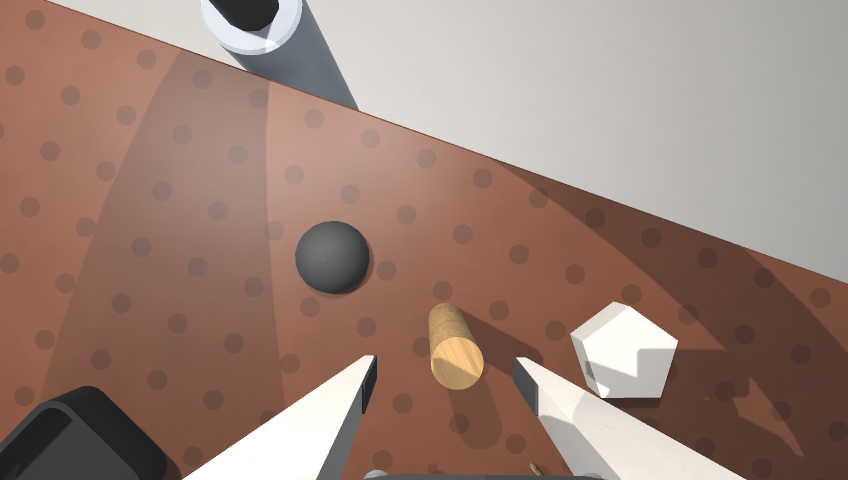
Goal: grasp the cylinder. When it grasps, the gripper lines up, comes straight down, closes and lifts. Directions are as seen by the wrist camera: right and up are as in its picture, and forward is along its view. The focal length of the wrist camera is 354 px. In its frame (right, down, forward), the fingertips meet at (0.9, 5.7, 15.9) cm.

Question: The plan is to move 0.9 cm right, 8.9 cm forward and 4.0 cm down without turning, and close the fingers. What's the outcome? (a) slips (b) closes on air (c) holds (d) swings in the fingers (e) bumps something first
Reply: b
